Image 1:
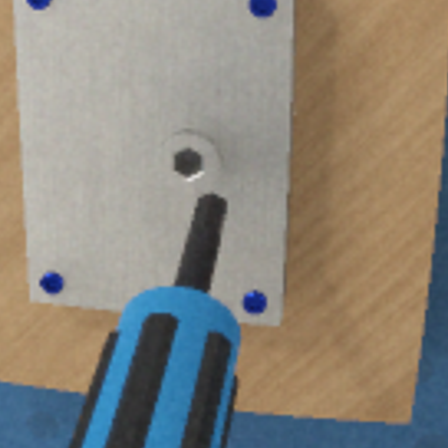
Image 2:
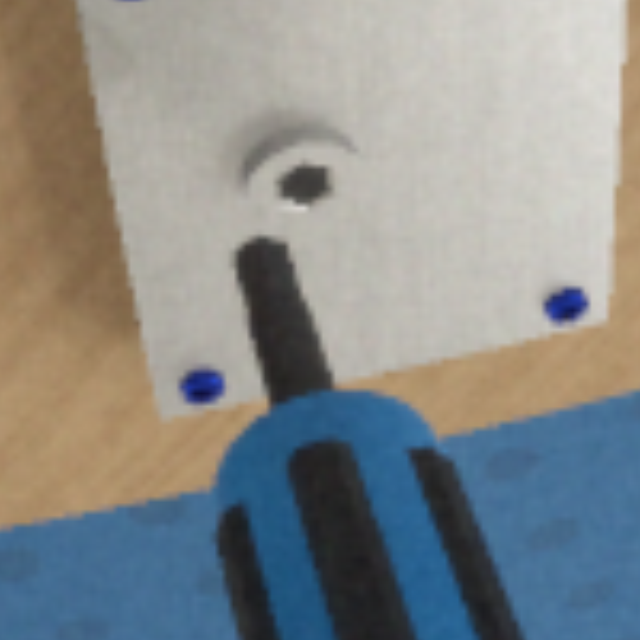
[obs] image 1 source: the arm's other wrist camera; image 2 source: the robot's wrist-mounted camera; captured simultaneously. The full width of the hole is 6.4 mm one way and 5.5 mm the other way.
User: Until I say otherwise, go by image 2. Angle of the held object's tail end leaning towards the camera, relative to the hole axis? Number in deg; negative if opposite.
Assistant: 13
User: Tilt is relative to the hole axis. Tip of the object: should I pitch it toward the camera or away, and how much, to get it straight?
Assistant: Toward, 13°
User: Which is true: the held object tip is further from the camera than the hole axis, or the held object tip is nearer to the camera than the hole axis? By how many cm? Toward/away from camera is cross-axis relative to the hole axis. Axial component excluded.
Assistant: 0.37 cm nearer
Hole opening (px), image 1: [187, 164]
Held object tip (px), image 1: [212, 204]
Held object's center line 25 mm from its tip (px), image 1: [189, 296]
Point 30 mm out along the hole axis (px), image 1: [155, 232]
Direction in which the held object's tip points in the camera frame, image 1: [0.26, -0.45, 0.85]
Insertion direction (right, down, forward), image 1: [0.28, -0.24, 0.93]
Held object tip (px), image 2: [260, 257]
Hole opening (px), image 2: [305, 187]
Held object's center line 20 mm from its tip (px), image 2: [298, 383]
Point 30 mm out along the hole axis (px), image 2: [375, 416]
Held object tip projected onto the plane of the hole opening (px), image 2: [239, 180]
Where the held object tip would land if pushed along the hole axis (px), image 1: [221, 180]
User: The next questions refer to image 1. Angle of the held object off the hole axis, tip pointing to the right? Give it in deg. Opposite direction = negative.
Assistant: -5
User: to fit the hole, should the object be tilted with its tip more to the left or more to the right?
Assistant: right
